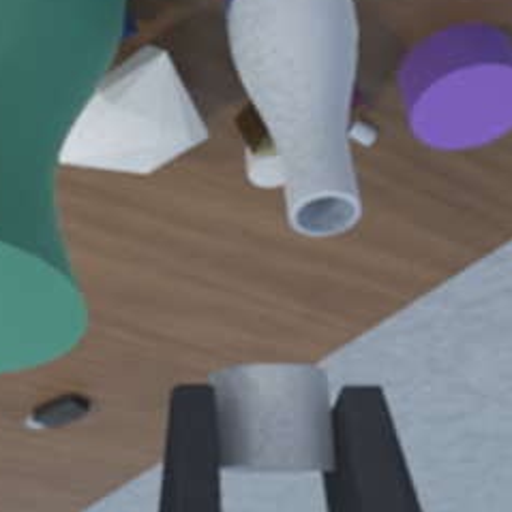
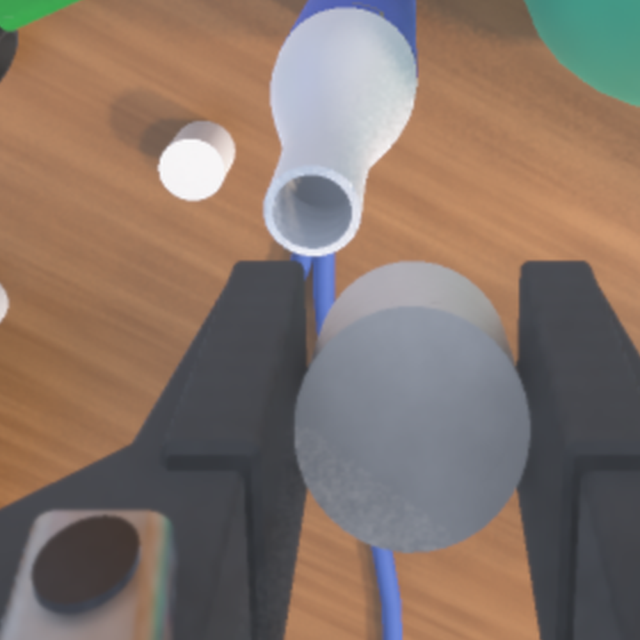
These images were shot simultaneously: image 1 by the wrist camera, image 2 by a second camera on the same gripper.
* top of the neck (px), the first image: (325, 215)
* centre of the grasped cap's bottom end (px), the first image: (267, 373)
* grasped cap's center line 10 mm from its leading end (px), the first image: (272, 443)
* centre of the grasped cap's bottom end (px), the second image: (412, 359)
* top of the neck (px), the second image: (312, 212)
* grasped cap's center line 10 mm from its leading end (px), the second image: (412, 407)
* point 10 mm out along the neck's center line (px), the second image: (301, 254)
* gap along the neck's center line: 29.3 mm
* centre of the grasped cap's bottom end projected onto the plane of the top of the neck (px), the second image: (412, 205)
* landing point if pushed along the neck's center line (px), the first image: (251, 218)
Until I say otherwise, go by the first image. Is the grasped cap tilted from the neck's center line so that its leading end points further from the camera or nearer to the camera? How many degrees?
16.1 degrees nearer
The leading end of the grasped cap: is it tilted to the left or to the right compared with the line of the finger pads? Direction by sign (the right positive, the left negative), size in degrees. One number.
-0.3
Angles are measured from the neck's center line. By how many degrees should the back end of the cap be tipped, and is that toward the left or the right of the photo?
3.4°, toward the right.
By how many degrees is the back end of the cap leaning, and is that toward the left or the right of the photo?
3.4°, toward the left.
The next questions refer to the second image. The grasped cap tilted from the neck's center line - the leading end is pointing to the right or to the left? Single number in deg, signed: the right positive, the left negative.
2.3
